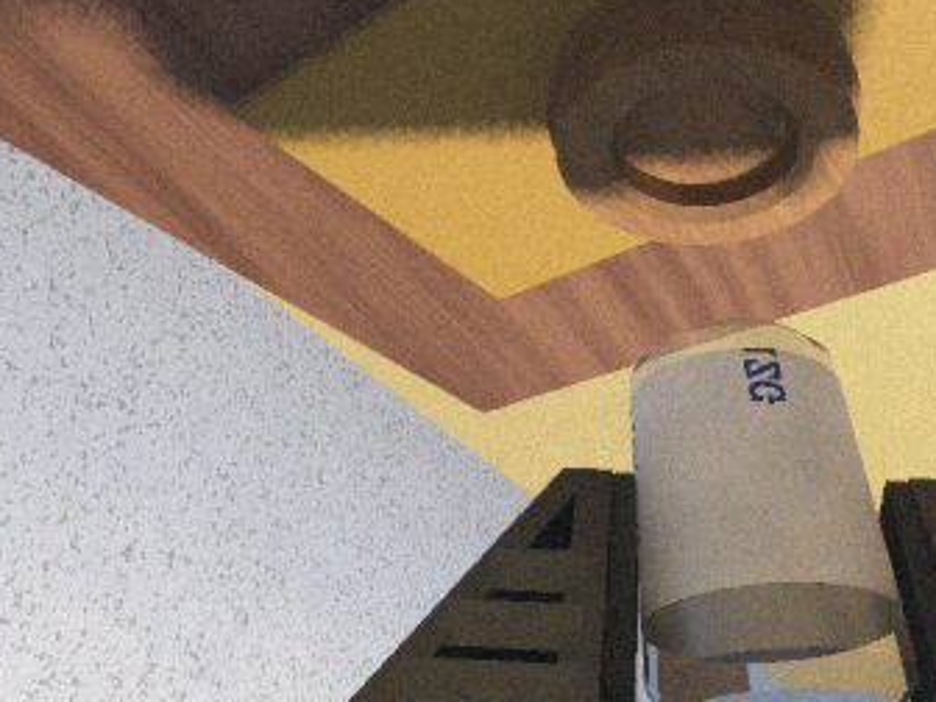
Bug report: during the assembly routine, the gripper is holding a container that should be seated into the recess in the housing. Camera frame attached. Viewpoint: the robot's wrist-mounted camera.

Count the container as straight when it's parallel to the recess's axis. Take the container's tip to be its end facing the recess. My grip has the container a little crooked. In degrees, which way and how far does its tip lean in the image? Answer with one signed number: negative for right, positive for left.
3°
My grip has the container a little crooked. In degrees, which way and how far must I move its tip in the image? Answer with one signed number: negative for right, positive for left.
-3°
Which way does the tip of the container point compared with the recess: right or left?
Left
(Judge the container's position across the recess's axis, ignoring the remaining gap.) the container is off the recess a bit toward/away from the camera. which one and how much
toward, 3.6 mm
